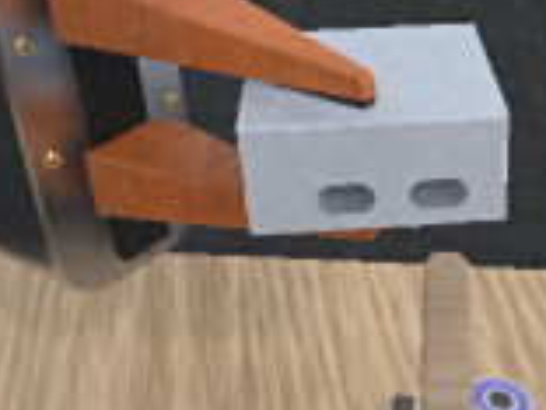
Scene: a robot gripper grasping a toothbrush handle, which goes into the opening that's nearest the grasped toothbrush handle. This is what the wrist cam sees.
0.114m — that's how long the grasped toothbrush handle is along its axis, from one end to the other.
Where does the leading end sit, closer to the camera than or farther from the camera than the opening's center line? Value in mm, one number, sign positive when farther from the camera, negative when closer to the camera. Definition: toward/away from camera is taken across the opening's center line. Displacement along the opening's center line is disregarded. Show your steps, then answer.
Leading end at (446, 256), opening at (439, 194)
Gap along the axis ≈ 18.8 mm
Pushed straight in, it lands at (437, 211)
Its miss has a component of 16.7 px farther from the camera
Scale that way ≈ 3.55 px/mm
Offset = 16.7 / 3.55 = 4.7 mm
Final answer: +4.7
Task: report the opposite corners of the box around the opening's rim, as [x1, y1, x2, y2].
[409, 178, 468, 209]
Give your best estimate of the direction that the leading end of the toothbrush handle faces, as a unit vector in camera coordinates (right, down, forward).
[0.01, -0.52, 0.85]
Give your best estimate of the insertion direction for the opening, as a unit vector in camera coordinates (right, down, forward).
[-0.10, -0.51, 0.85]
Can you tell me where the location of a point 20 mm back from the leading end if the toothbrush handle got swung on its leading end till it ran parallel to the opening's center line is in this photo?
(457, 311)
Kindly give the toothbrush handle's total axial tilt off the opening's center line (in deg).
6
